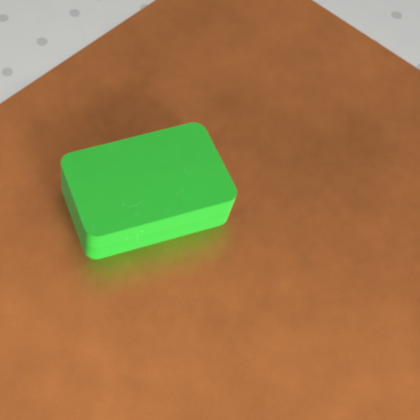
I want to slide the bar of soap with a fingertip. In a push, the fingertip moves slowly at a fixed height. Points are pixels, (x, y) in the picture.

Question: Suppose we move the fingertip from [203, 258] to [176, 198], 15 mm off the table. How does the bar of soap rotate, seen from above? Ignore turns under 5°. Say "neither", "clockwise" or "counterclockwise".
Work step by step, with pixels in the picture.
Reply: In the picture, it goes mostly up.
The center of mass is at [145, 189].
The push's line passes right of the center of mass.
Pushing up, right of the center of mass, turns it counterclockwise.
Answer: counterclockwise
